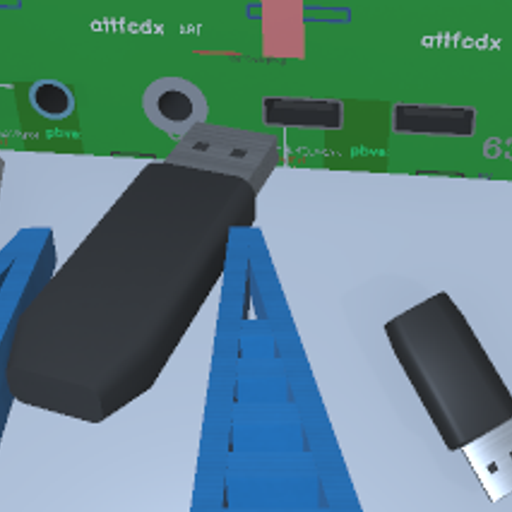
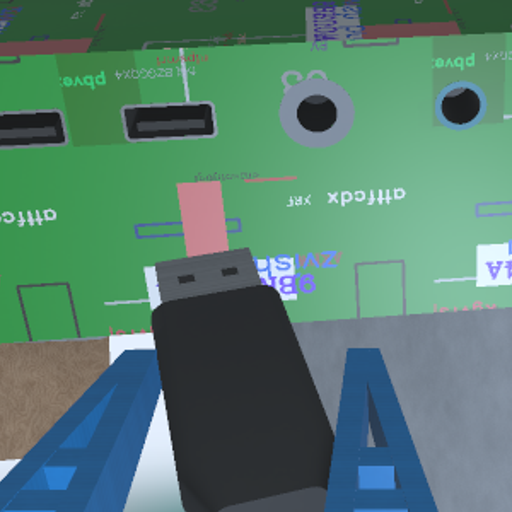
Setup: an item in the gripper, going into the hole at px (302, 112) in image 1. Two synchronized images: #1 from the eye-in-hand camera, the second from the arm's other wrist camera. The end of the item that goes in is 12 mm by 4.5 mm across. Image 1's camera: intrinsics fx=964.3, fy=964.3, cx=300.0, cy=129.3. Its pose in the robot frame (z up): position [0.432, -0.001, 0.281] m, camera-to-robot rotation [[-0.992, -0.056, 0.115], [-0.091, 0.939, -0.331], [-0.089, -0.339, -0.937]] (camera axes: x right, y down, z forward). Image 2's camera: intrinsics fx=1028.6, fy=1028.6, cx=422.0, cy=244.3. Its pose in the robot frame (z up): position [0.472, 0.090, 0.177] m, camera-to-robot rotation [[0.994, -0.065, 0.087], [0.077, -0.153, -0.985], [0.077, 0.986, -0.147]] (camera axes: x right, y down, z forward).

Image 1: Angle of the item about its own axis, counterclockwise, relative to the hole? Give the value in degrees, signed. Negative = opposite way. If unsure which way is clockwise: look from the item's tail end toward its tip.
0
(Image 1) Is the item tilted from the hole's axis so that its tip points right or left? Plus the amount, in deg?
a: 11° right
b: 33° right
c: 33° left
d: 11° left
a
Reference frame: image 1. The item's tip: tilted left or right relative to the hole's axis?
right
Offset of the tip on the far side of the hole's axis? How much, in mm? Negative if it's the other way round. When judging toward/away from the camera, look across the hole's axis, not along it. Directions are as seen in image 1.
-8.1
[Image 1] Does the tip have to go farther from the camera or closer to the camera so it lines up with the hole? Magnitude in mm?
farther, 8.1 mm
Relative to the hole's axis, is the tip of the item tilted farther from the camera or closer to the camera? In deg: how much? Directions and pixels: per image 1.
closer, 4°
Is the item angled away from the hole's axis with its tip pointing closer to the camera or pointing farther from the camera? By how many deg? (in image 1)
closer, 4°
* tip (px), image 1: (237,141)
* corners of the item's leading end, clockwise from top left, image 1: (195,120), (278,134), (279,162), (198,147)
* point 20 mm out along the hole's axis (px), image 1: (285,182)
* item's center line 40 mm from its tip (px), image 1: (90,345)
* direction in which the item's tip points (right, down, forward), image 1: [0.33, -0.51, 0.79]
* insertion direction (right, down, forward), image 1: [0.13, -0.52, 0.84]
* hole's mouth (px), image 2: (169,121)
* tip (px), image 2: (204,269)
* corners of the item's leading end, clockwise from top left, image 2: (154,261), (249,246), (252,276), (159,292)
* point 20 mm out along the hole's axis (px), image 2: (153,183)
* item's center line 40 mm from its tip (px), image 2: (259,468)
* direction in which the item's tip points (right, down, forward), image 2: [-0.31, -0.46, 0.83]
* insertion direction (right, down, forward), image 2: [-0.11, -0.50, 0.86]
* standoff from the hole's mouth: 25.3 mm
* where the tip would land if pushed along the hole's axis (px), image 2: (216,181)
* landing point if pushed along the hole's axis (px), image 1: (266,56)
